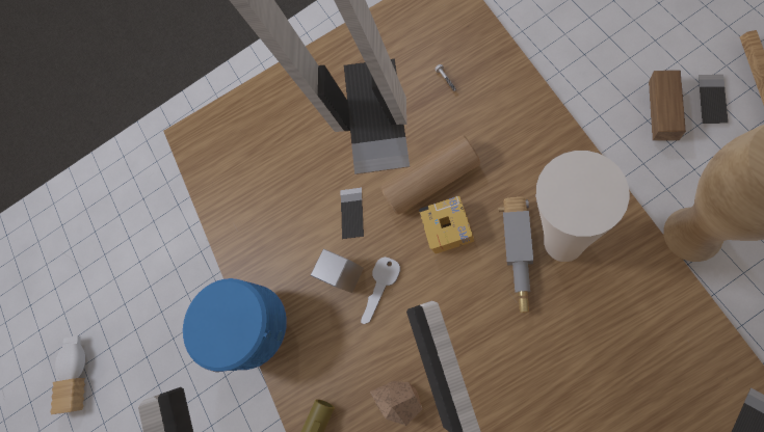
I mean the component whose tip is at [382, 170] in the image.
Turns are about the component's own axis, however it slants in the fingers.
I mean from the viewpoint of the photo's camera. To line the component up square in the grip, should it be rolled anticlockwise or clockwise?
Anticlockwise
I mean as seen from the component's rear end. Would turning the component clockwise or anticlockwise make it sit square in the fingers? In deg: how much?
Clockwise, 8.3°
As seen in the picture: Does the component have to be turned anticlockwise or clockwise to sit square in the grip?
Anticlockwise
